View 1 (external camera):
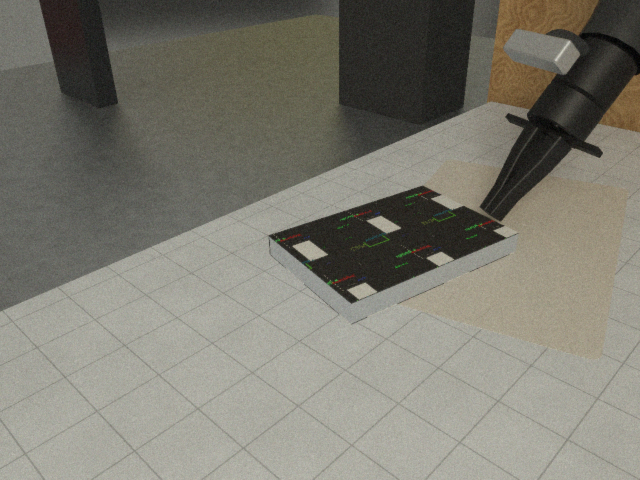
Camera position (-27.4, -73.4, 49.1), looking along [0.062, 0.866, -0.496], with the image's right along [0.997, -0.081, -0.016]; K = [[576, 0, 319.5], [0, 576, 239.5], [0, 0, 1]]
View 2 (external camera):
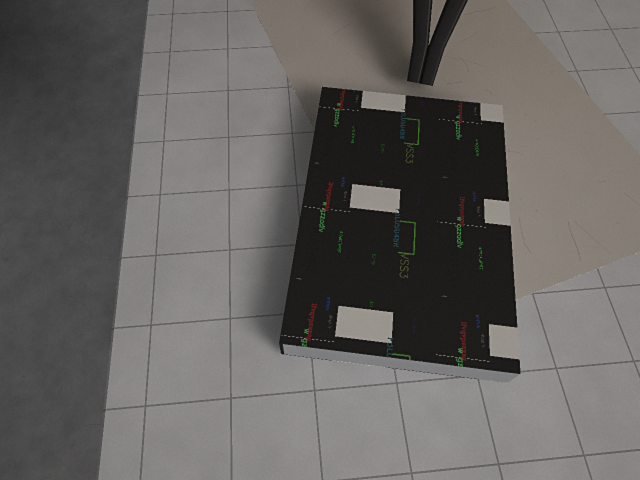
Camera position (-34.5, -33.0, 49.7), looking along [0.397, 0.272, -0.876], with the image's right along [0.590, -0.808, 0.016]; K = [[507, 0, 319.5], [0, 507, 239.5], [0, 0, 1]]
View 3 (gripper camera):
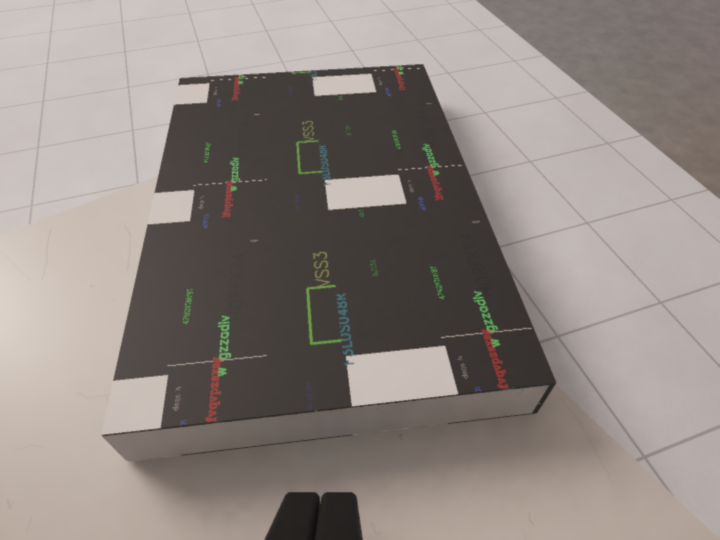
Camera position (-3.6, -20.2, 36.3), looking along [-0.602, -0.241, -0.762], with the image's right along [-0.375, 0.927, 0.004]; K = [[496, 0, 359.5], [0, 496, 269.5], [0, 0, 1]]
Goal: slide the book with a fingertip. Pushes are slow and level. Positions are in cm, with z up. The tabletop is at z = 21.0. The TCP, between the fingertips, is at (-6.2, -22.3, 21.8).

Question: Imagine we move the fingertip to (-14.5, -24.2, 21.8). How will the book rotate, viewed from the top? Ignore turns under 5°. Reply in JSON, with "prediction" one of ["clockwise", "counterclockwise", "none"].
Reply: {"prediction": "counterclockwise"}
